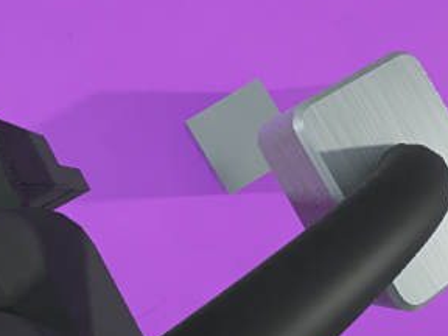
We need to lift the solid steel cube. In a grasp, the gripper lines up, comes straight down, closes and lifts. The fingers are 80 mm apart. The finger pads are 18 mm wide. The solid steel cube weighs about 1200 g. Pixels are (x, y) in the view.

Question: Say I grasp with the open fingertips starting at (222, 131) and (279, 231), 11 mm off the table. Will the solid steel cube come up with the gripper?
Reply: No.
